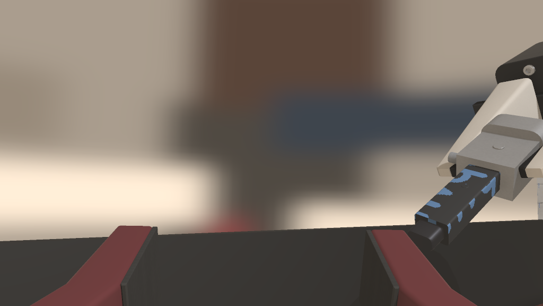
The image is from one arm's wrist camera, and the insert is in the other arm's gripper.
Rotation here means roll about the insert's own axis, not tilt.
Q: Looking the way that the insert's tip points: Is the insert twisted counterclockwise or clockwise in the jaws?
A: counterclockwise

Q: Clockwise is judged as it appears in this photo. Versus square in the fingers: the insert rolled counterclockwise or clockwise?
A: clockwise
